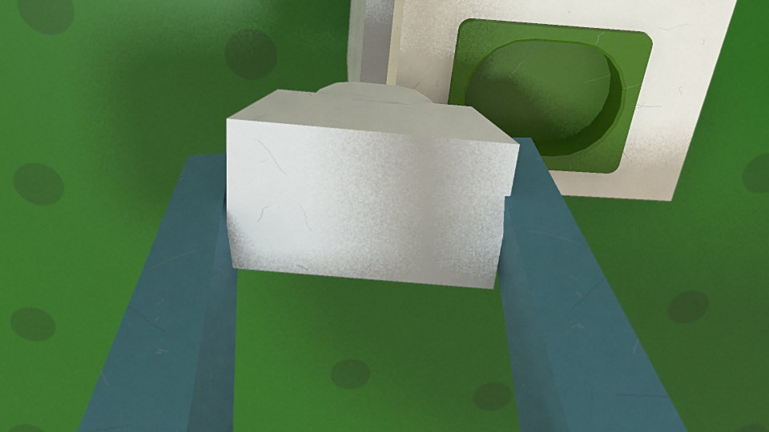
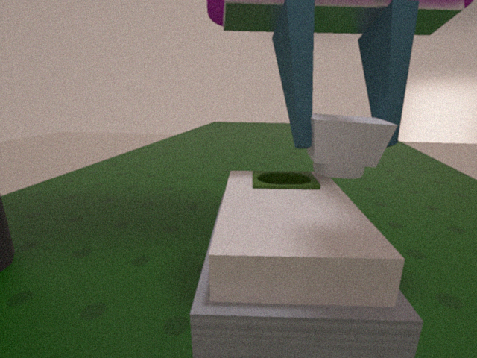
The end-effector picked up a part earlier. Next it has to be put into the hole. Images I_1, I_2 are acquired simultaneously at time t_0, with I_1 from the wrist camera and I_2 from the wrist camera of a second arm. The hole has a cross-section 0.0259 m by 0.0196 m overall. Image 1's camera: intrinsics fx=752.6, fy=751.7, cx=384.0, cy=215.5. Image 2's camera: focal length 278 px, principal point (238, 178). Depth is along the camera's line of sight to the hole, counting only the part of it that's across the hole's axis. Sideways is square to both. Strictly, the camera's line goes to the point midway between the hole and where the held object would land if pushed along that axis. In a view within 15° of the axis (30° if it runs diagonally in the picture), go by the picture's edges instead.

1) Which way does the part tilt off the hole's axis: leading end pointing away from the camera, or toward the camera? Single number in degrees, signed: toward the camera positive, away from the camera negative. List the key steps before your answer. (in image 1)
If it were straight, the part would be seen about 25° from end-on
It's seen about 21° from end-on
Its back end leans 25 - 21 = 4° toward the camera, so its leading end points away from the camera
Final answer: -4
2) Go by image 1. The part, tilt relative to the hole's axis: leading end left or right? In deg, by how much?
Right, 2 degrees
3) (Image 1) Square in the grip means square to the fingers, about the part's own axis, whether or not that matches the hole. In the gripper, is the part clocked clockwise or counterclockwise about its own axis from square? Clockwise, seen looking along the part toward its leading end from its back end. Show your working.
Across its leading end, its midline runs from (300, 129) to (442, 142)
Square in the fingers, that would run from (300, 138) to (442, 133)
So it's rolled about 7° clockwise
Final answer: Clockwise
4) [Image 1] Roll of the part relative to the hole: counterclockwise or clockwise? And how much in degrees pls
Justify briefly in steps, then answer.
Across its leading end, its midline runs from (300, 129) to (442, 142)
Matched to the hole, that would run from (300, 129) to (442, 142)
So it's rolled about 0°
Final answer: 0 degrees
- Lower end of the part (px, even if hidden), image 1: (371, 135)
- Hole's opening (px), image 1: (544, 102)
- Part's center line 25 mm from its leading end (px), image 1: (367, 202)
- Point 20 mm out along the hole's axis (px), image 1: (578, 156)
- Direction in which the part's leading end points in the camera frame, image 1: [0.00, -0.45, 0.89]
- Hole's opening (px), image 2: (283, 177)
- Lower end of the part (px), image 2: (337, 172)
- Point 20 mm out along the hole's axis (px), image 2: (285, 136)
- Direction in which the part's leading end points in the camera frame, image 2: [-0.06, 0.93, 0.36]
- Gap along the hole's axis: 1.2 mm
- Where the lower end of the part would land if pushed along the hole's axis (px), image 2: (336, 174)
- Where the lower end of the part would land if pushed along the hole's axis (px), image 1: (371, 132)
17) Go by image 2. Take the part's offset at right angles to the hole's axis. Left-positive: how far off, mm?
-25.3 mm
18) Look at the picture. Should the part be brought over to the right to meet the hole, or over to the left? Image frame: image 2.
left
